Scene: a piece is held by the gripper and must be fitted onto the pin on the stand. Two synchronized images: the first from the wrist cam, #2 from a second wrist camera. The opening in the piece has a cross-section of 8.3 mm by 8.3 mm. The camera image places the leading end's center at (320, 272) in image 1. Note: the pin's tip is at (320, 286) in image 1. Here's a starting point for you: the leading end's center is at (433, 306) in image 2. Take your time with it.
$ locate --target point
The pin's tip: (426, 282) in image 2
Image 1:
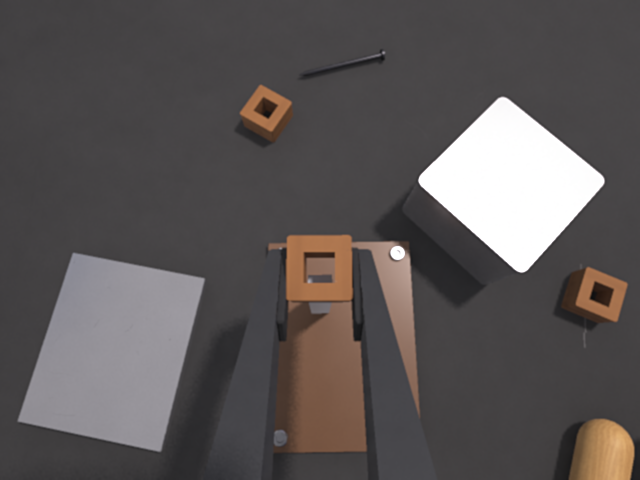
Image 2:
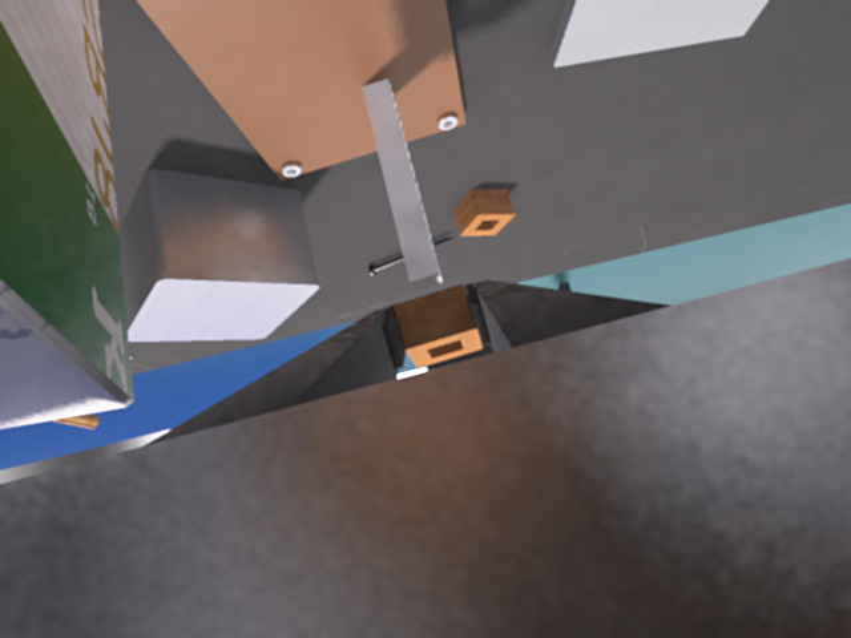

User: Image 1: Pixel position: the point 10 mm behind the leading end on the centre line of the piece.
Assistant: (319, 268)
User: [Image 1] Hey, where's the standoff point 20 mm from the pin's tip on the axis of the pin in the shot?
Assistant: (320, 276)
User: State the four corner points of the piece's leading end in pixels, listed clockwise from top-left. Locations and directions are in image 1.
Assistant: (291, 243), (350, 242), (350, 302), (290, 302)
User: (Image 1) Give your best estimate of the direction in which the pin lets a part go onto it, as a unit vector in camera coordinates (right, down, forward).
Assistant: [0.00, 0.23, 0.97]
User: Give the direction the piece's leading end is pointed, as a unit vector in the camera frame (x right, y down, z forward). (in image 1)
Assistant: [0.03, 0.18, 0.98]
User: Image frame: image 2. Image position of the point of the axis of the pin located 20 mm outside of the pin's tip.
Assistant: (446, 359)
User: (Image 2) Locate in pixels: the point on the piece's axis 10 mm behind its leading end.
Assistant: (443, 343)
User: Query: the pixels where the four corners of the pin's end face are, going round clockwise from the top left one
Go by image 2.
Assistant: (409, 281), (439, 273), (443, 283), (414, 291)
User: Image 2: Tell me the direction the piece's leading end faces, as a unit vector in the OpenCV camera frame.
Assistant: [-0.25, -0.90, 0.35]
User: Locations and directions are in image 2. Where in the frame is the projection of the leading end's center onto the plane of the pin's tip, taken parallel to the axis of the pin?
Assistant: (428, 287)
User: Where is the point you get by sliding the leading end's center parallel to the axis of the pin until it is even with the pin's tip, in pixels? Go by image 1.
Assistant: (320, 275)
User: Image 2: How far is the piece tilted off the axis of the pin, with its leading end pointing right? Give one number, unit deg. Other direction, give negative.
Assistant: -2
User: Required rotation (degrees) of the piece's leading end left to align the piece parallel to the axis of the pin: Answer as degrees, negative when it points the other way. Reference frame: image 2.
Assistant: -2
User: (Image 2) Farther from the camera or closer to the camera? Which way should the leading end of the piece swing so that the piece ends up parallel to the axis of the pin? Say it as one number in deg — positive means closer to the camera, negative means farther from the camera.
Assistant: 3
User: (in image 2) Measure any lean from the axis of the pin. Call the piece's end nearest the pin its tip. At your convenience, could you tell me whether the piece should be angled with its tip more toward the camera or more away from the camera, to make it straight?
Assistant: Toward
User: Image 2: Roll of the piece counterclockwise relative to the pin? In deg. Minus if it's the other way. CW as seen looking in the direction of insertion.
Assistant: -1
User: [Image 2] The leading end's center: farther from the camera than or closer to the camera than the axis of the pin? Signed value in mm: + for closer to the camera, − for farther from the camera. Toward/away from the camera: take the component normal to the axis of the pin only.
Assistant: -3.6
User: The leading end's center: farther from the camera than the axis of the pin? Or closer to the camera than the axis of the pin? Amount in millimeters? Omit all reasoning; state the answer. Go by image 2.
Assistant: farther, 3.6 mm
